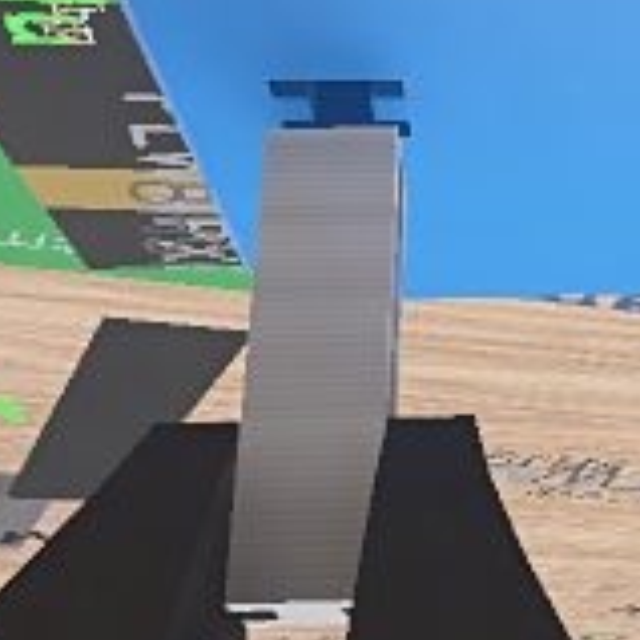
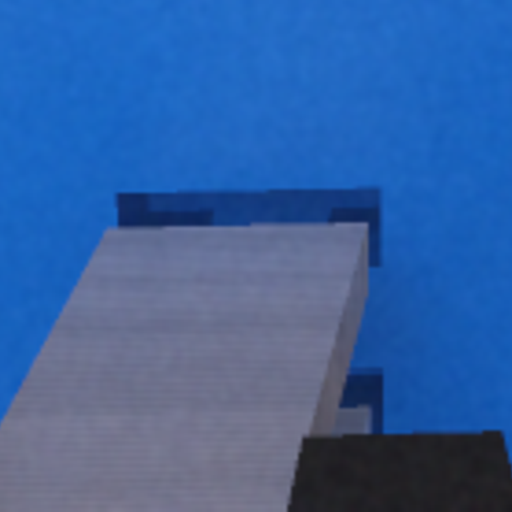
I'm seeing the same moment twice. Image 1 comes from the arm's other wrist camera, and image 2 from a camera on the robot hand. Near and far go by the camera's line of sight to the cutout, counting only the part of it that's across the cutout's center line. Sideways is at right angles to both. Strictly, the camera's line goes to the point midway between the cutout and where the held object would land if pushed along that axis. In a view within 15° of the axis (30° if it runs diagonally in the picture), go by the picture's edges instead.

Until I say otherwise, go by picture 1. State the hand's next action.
It's lined up and straight, so guide it straight in.
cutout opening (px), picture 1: [342, 109]
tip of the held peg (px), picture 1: [339, 154]
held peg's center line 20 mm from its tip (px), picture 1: [321, 442]
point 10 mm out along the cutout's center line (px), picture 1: [333, 242]
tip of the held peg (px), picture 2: [239, 352]
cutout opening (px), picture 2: [250, 319]
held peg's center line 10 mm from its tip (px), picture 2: [203, 451]
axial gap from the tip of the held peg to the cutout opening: 3.5 mm
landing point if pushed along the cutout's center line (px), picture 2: [250, 321]
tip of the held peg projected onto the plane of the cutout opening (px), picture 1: [342, 109]
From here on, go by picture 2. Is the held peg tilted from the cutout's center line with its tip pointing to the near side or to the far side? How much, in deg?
0°
